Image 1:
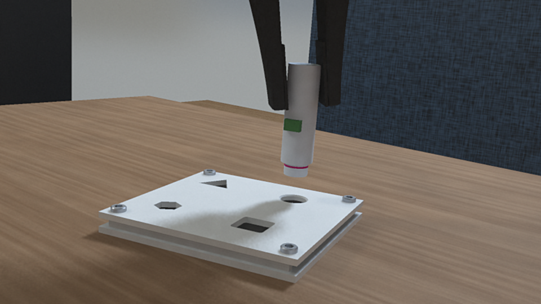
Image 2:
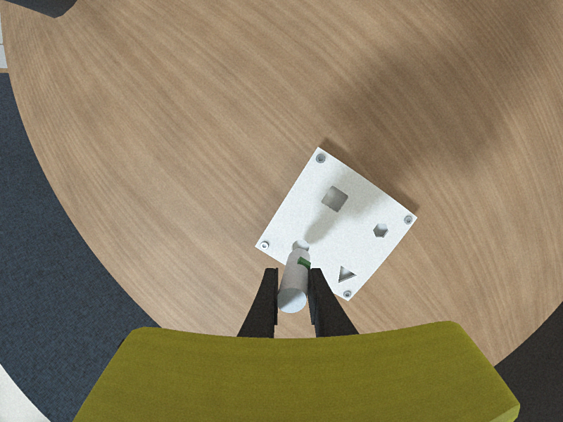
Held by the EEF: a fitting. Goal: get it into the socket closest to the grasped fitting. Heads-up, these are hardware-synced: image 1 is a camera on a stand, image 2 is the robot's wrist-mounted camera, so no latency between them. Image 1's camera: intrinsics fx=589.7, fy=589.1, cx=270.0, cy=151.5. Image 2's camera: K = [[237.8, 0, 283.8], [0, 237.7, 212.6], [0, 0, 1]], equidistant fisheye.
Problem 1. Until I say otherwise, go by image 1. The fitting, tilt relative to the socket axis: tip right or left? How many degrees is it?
Left, 0.2 degrees
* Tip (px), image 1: (295, 174)
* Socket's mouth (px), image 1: (293, 198)
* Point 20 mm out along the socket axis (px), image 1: (297, 156)
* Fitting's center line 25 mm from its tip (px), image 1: (300, 120)
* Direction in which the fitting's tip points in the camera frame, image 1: [-0.07, 0.97, 0.21]
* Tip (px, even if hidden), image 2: (299, 255)
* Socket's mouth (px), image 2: (300, 247)
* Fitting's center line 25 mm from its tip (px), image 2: (296, 274)
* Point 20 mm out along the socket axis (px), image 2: (298, 260)
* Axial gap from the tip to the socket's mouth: 12 mm
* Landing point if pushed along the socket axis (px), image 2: (300, 248)
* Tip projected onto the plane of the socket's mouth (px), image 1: (293, 198)
